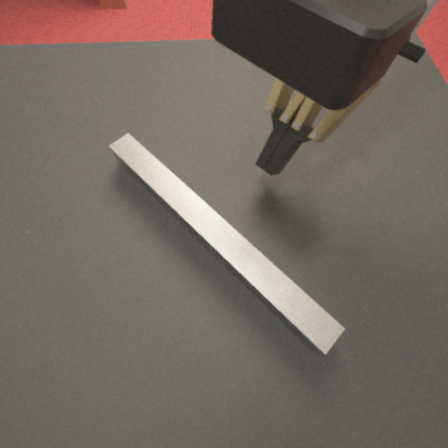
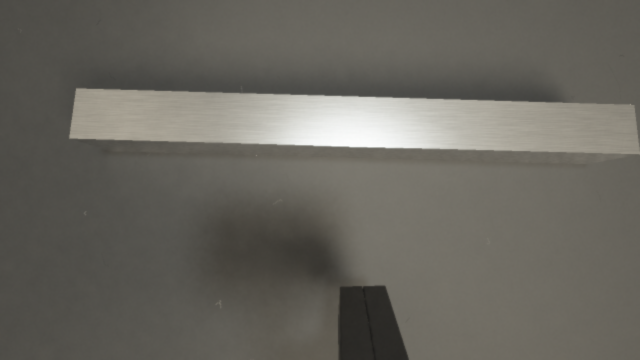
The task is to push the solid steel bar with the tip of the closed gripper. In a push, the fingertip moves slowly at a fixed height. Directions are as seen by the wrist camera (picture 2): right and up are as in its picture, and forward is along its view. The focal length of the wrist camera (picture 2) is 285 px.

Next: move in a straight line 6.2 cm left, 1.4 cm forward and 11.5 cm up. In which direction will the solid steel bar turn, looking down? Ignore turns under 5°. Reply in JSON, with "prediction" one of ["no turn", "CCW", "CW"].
{"prediction": "CW"}
